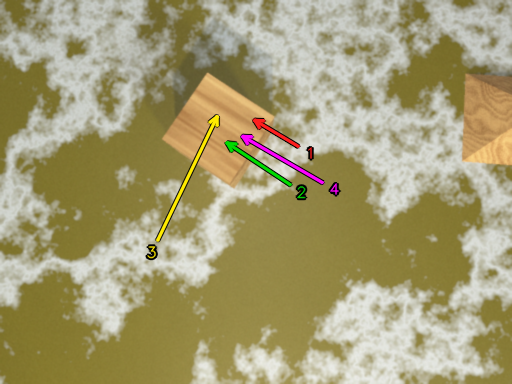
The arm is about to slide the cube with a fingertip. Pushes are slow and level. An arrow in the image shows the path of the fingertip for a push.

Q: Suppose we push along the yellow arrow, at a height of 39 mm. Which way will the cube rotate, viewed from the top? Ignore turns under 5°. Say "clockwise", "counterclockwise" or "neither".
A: clockwise

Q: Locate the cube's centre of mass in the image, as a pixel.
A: [221, 135]
